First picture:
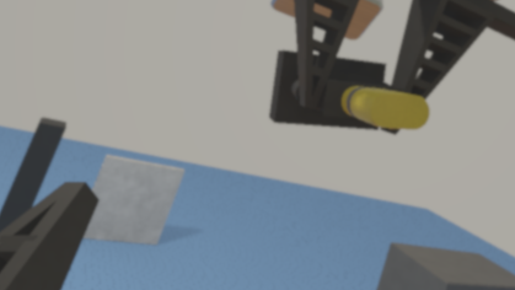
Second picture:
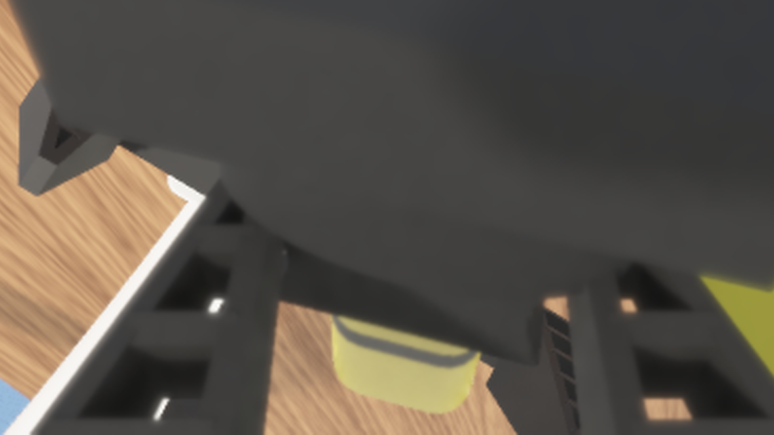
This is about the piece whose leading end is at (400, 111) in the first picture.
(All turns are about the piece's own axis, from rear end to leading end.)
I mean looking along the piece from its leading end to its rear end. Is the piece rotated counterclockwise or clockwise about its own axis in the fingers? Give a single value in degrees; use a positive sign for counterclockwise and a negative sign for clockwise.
12.2
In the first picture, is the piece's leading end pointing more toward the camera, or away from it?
toward
